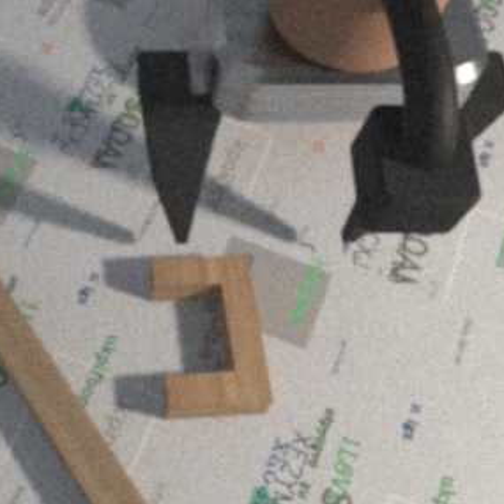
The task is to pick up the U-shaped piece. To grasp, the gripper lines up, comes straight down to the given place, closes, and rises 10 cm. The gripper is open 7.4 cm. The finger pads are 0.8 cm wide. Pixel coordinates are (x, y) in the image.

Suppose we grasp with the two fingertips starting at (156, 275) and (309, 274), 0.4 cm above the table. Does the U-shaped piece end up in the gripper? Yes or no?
No
